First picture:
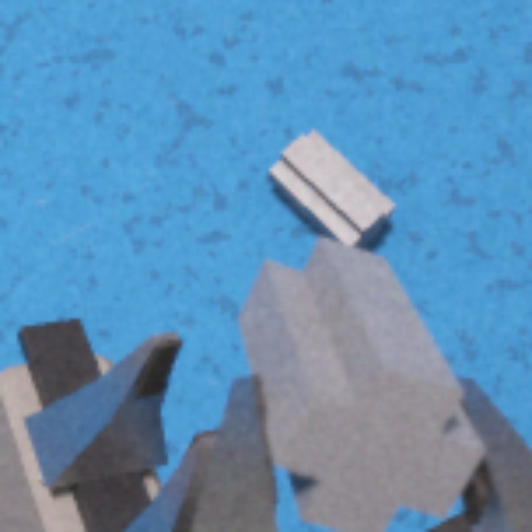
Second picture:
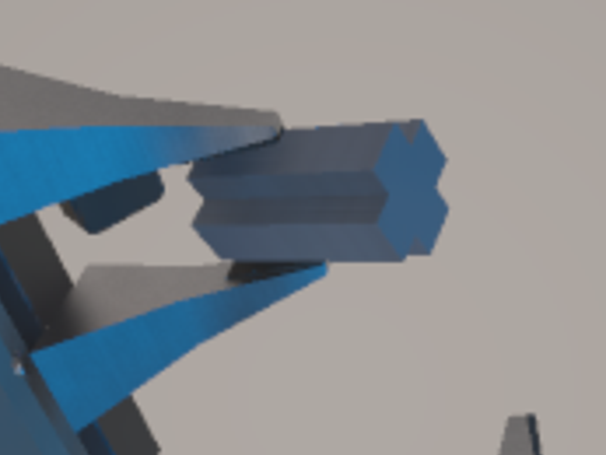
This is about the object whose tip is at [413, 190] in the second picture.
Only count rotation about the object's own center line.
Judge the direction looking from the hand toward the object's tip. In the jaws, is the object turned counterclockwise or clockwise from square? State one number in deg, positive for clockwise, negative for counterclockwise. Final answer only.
19
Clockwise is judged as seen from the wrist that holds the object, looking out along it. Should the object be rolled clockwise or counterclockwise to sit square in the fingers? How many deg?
counterclockwise, 19 degrees
